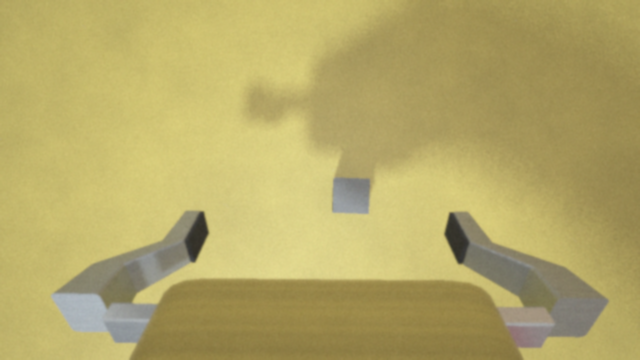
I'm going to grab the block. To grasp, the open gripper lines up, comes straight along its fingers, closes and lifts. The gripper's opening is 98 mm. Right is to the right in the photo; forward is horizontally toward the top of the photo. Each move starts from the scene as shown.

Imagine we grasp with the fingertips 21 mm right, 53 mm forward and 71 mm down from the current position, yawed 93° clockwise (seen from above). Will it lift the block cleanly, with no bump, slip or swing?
No.

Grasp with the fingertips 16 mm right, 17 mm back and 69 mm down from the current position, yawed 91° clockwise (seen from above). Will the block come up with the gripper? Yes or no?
Yes

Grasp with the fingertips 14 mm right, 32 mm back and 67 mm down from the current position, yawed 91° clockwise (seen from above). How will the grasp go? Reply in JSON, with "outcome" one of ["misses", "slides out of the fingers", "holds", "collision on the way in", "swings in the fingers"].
{"outcome": "collision on the way in"}

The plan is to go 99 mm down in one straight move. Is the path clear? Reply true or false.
false

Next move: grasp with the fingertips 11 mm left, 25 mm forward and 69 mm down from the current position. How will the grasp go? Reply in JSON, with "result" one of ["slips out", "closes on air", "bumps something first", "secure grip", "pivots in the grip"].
{"result": "secure grip"}

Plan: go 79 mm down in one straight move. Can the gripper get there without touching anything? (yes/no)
no

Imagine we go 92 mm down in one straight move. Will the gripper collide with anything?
Yes.

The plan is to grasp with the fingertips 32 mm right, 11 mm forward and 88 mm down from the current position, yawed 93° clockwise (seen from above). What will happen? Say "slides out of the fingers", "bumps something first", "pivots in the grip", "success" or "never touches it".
bumps something first

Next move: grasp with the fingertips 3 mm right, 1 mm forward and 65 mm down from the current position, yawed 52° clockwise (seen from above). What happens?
A finger catches its edge, and pushes it aside.

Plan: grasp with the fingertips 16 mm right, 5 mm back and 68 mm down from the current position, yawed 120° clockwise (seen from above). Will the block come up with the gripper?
Yes

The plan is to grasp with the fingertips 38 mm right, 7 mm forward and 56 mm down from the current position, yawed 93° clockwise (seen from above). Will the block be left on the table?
Yes

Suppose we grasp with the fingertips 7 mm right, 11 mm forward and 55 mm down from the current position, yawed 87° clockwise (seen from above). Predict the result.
It's held firmly, and lifts cleanly.

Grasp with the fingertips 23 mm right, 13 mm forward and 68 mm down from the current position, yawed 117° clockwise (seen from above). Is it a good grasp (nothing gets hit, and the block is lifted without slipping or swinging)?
Yes

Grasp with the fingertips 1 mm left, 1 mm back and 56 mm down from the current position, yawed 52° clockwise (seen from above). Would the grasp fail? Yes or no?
Yes
